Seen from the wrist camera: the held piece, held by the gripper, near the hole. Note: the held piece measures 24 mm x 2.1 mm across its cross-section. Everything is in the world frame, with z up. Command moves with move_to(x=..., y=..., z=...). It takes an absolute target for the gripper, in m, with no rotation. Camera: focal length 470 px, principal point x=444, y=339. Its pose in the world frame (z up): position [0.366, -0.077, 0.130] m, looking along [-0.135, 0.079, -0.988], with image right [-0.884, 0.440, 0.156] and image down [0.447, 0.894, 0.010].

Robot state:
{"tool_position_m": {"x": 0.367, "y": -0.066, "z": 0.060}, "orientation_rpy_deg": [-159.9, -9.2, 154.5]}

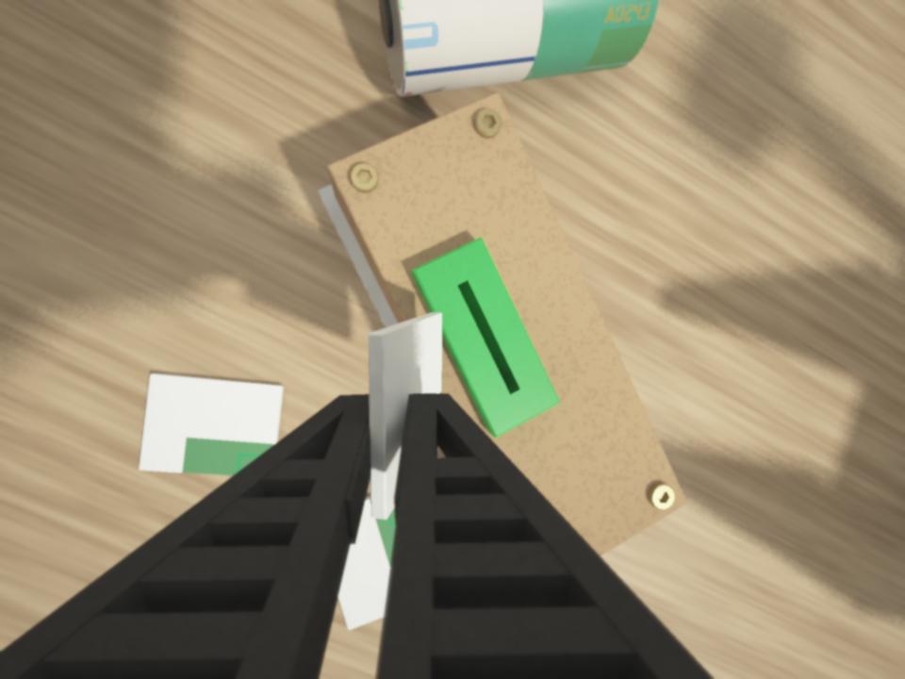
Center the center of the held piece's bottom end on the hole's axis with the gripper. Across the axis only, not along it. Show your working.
Now at {"x": 0.367, "y": -0.066, "z": 0.060}
Move by {"x": -0.013, "y": -0.002, "z": 0.000}
x: 0.367 - 0.013 = 0.354
y: -0.066 - 0.002 = -0.068
z: 0.060 + 0.000 = 0.060
Answer: move_to(x=0.354, y=-0.068, z=0.060)

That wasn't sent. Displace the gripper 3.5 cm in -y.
move_to(x=0.367, y=-0.101, z=0.060)
